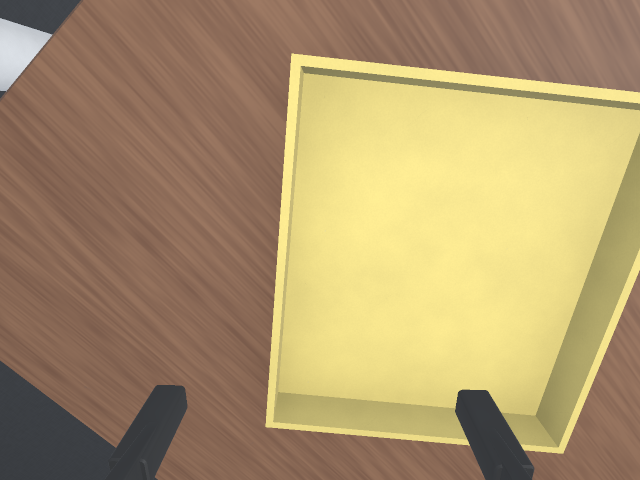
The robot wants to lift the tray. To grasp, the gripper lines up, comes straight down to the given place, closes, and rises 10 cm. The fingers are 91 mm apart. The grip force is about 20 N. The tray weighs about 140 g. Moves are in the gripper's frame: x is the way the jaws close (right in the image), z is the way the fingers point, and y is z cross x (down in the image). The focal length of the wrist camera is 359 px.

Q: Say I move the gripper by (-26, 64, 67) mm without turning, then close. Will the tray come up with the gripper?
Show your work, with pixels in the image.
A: Open fingertips: (196, 401) and (354, 404)
Their height above the table: 18 mm
Way in: clear.
The fingers overlap it by 9 mm from their tips.
Width at the pads: 3 mm
Once gripped, the pads press on it head-on.
Weight: about 140 g
Center of mass: (439, 273), 118 mm horizontally from the middle of where it's gripped
The pads can hold that.
Answer: Yes

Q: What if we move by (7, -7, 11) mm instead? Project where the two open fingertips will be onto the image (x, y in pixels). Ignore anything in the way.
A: (215, 360) and (466, 363)

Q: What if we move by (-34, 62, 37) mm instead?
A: (159, 444) and (344, 447)

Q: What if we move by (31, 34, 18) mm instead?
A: (285, 433) and (504, 437)

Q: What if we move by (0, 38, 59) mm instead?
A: (235, 373) and (407, 376)

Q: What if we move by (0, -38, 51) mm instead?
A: (219, 243) and (426, 245)

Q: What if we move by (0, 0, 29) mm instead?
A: (212, 345) and (431, 349)

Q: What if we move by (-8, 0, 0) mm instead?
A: (162, 396) and (431, 400)
